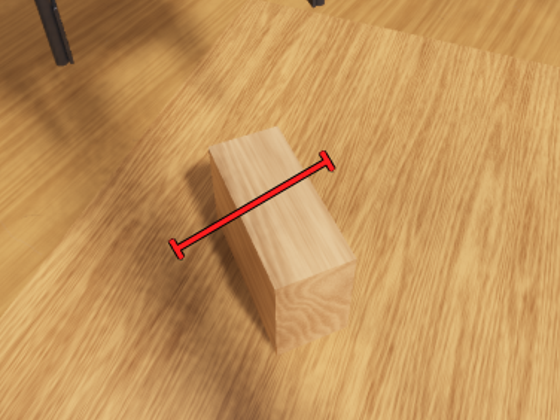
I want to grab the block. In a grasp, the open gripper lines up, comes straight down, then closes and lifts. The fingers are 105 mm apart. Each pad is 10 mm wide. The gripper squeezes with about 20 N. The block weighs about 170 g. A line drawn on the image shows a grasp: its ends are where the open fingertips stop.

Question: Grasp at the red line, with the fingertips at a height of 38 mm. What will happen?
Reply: It's held firmly, and lifts cleanly.
